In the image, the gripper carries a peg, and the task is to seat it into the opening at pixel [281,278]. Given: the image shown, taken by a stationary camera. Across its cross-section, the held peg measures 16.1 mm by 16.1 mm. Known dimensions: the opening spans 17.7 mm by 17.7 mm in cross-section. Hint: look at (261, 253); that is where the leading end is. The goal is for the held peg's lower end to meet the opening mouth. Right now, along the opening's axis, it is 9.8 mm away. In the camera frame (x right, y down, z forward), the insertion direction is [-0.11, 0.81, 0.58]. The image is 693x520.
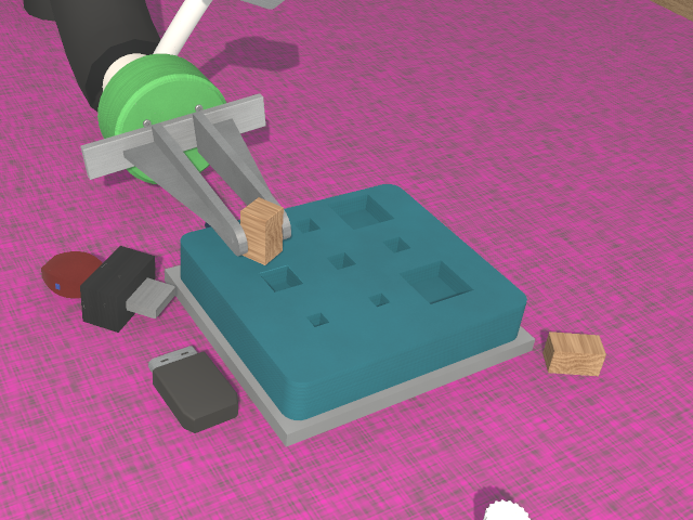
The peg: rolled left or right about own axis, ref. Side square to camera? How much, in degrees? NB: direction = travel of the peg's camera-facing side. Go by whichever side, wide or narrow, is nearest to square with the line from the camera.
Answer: left, 36°

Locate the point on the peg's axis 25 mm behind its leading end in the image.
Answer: (261, 215)

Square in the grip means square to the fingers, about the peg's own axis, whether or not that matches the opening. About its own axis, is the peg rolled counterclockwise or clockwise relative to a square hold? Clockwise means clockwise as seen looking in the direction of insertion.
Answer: counterclockwise

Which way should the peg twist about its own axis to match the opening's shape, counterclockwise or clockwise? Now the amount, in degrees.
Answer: clockwise, 26°

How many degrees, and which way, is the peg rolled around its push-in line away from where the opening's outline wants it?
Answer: 26° counterclockwise.

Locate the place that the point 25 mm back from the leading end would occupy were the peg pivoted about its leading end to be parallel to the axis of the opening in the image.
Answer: (264, 214)

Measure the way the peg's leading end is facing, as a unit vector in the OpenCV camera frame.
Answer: [-0.06, 0.79, 0.61]

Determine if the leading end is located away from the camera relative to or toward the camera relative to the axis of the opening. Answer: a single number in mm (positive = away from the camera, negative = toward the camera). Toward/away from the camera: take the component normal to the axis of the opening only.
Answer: 8

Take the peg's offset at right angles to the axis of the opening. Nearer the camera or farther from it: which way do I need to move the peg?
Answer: Nearer the camera.

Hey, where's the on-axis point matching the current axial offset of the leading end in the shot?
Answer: (282, 263)

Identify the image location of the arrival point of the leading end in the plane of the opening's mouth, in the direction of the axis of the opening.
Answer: (260, 267)

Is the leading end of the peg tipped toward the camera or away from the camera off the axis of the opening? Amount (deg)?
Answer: away, 2°

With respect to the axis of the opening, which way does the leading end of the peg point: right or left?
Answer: right

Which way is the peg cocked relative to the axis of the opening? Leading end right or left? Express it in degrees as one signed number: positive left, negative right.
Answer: -3

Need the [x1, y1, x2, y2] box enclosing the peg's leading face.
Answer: [240, 240, 282, 266]

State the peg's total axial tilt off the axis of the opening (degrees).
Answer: 3°
